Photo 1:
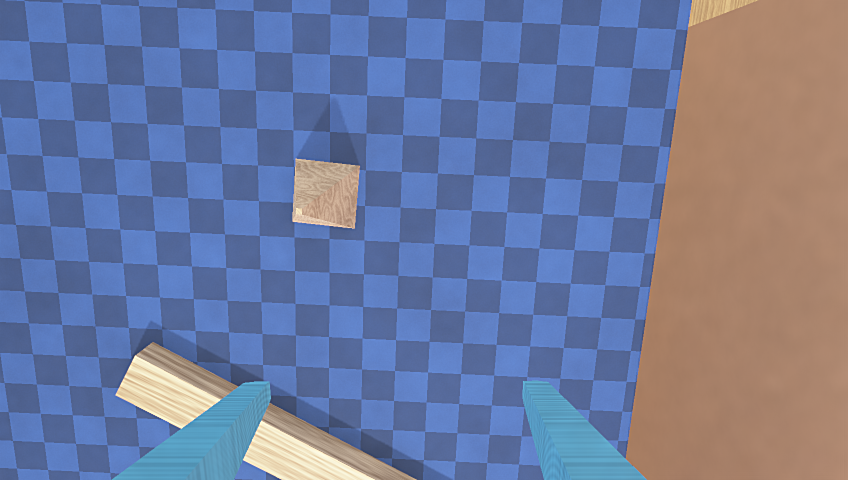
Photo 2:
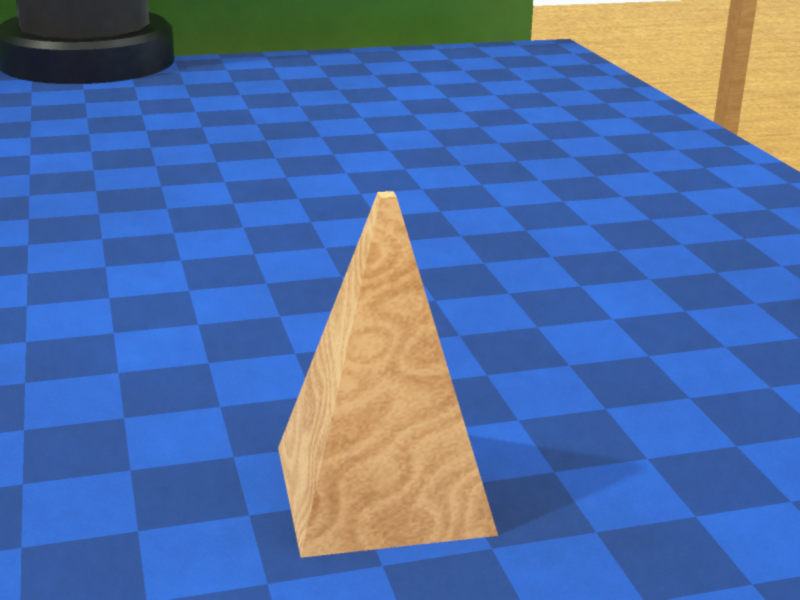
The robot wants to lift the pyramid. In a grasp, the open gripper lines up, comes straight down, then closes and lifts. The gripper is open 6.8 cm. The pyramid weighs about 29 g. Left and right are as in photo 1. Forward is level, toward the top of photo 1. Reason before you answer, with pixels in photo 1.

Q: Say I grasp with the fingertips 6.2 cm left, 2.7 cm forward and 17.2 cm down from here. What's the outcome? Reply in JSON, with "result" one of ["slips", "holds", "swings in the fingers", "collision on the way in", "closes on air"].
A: Open fingertips: (250, 199) and (366, 198)
Their height above the table: 4.9 cm
Way in: clear.
The fingers overlap it by 2.3 cm from their tips.
Width at the pads: 1.6 cm
Once gripped, the pads press on it about 15° from head-on.
Weight: about 29 g
Center of mass: (319, 198), 0.4 cm horizontally from the middle of where it's gripped
The pads can hold that.
Answer: {"result": "holds"}
